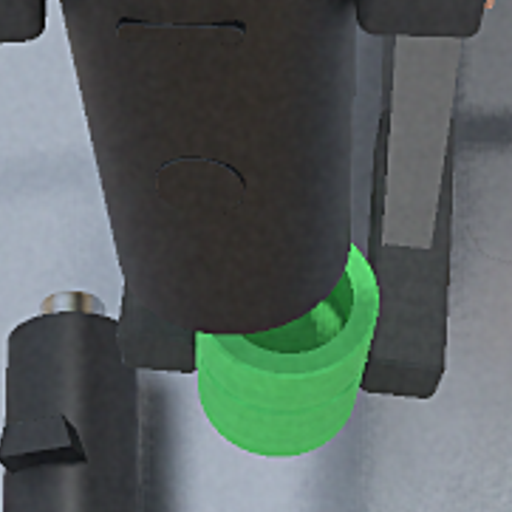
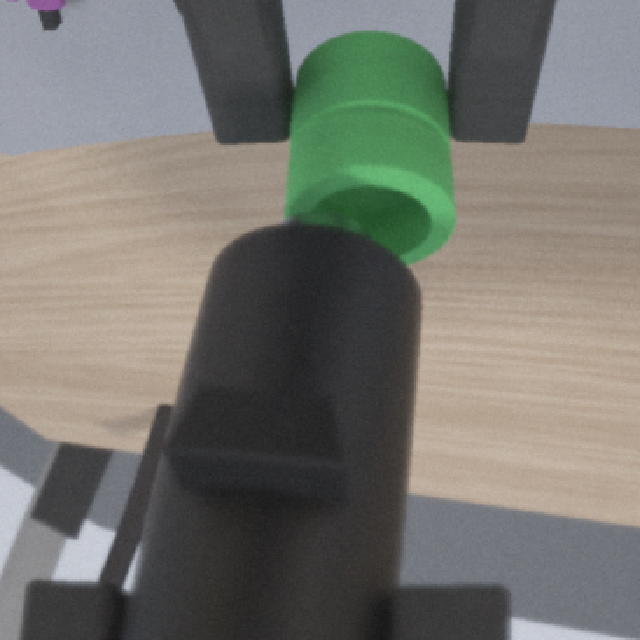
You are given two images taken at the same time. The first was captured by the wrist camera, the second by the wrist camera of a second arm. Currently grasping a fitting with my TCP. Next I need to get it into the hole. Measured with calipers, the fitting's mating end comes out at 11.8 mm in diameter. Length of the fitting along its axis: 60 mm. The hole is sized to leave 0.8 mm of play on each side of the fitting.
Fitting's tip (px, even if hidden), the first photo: x=238, y=284
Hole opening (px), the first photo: x=287, y=294
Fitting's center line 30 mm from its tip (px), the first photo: x=216, y=66
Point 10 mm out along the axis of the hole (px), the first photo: x=292, y=244
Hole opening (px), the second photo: x=369, y=225
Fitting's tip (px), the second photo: x=323, y=247
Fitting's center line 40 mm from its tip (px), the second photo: x=263, y=609
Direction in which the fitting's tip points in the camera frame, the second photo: [0.11, -0.89, 0.44]
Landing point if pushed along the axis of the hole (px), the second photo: x=324, y=229
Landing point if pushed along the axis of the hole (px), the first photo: x=237, y=296

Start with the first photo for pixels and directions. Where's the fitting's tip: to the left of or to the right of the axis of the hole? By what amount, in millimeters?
Left, 5.0 mm

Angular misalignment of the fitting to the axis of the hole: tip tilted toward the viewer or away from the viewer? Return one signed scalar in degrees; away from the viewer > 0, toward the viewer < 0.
-7.8

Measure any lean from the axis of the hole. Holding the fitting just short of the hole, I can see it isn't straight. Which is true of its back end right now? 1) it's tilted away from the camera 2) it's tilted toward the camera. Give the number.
1

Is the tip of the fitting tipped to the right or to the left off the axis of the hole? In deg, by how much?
Right, 4.7°

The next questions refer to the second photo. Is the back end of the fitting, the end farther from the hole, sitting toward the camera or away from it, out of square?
Toward the camera

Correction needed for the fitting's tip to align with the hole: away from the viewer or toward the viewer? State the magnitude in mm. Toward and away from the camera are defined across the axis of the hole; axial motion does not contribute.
Toward, 1.1 mm

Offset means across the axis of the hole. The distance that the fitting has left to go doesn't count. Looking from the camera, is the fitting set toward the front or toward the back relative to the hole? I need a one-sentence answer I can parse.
It is set toward the back.

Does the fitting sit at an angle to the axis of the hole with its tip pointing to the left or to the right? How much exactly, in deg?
Right, 5.3°

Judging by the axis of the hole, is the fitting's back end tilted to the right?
No
